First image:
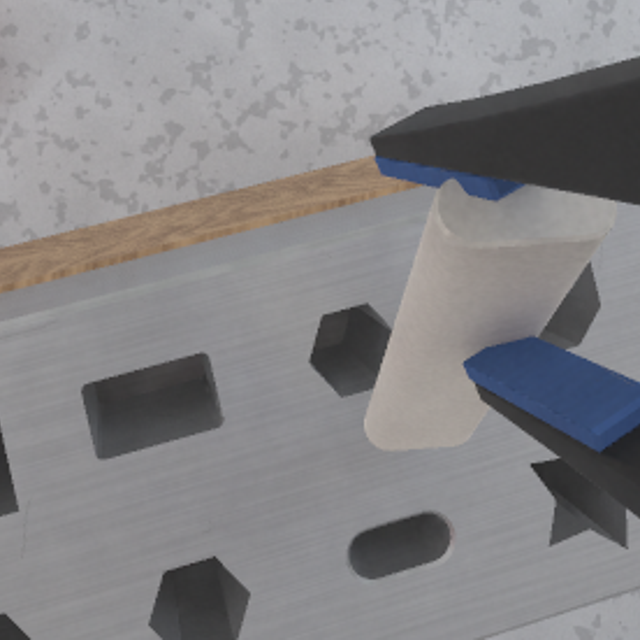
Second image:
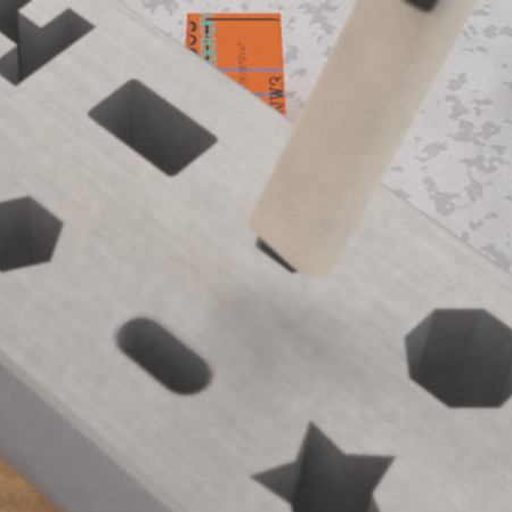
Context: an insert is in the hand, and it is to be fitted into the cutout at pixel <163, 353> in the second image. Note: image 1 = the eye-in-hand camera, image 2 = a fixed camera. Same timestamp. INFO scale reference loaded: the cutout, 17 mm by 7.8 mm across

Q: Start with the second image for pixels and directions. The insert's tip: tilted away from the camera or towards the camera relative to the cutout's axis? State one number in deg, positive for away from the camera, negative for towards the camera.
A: -26

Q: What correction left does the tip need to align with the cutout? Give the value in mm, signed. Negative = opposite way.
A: 17.1

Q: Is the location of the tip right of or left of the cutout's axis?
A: Right

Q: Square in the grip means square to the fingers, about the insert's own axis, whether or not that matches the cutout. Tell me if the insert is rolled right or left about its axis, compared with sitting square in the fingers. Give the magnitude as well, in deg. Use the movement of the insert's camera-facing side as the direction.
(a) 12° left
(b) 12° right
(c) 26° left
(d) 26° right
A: c

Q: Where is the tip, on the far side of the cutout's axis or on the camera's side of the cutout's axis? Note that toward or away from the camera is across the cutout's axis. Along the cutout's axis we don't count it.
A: Far side

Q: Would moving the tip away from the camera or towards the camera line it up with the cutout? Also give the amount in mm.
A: Towards, 14.3 mm

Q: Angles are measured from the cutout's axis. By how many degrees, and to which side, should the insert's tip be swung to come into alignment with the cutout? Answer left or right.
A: 18 degrees, right

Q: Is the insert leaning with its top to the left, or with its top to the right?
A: Top to the right

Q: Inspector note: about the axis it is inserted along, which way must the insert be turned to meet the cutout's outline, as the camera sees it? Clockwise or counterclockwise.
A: counterclockwise

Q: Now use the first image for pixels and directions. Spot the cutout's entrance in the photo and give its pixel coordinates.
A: (401, 547)

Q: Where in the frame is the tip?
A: (418, 424)

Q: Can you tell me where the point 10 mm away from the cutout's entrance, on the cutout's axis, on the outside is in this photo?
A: (420, 574)

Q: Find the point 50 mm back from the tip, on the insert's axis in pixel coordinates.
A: (477, 304)

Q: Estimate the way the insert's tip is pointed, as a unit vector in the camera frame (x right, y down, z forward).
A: [0.02, 0.55, 0.83]

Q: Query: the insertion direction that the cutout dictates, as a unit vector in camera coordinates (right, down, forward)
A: [-0.13, 0.06, 0.99]

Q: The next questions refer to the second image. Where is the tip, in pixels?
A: (288, 248)

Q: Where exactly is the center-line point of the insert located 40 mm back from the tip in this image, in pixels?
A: (407, 15)

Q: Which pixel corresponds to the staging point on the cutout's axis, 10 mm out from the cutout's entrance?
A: (165, 316)

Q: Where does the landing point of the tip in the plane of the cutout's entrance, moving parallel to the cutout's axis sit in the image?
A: (281, 290)

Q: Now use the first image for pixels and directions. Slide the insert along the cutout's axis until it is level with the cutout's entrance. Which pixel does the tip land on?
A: (398, 404)
